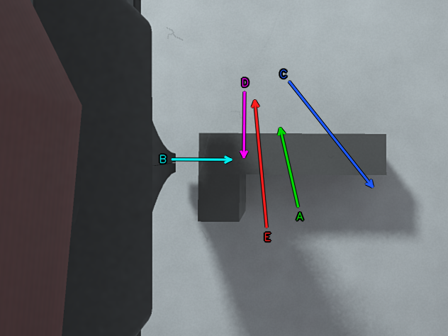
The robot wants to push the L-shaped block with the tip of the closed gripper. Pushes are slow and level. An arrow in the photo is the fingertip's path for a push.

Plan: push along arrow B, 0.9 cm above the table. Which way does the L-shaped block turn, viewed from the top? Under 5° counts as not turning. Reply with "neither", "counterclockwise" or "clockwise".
neither
